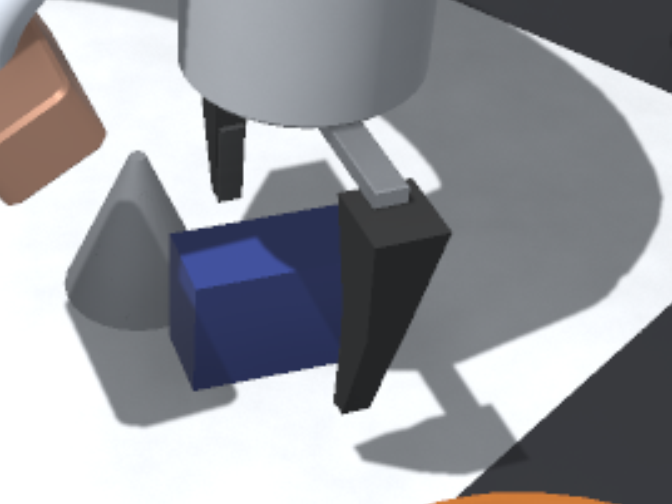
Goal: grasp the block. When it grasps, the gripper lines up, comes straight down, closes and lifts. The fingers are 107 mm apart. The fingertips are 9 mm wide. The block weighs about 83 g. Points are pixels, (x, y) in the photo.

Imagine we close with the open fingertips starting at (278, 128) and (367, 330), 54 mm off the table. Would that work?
No.
